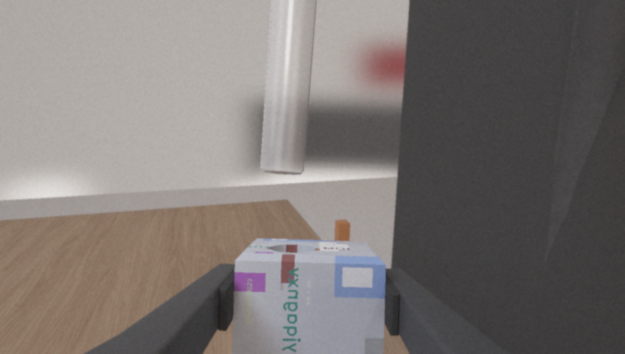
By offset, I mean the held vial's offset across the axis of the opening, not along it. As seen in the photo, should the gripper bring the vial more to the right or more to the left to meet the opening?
It should bring it more to the right.
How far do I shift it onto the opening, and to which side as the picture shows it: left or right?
4 mm to the right
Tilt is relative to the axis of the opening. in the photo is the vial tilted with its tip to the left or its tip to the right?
left
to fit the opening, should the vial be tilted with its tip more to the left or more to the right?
right
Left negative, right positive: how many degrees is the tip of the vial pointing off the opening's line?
-2.4°
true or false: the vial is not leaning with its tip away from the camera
false
